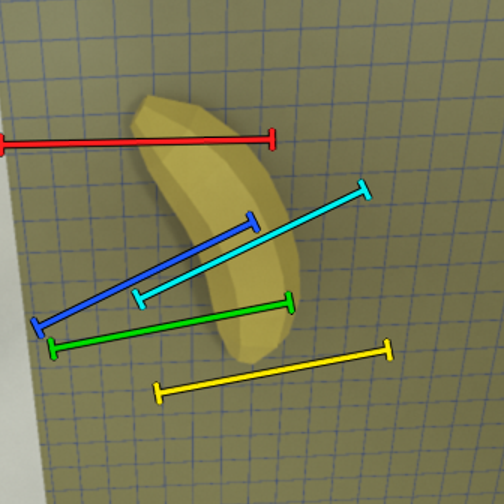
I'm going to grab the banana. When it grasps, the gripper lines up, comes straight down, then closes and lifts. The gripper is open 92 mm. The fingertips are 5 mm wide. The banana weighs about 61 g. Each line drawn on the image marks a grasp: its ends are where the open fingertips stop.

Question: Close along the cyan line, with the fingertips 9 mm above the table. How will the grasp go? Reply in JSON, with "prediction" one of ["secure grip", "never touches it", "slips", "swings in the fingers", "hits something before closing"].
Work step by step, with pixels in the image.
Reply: Open fingertips: (138, 299) and (364, 189)
Way in: clear.
The fingers overlap it by 21 mm from their tips.
Width at the pads: 34 mm
Once gripped, the pads press on it head-on.
Weight: about 61 g
Center of mass: (232, 236), 9 mm horizontally from the middle of where it's gripped
The pads can hold that.
Answer: {"prediction": "secure grip"}
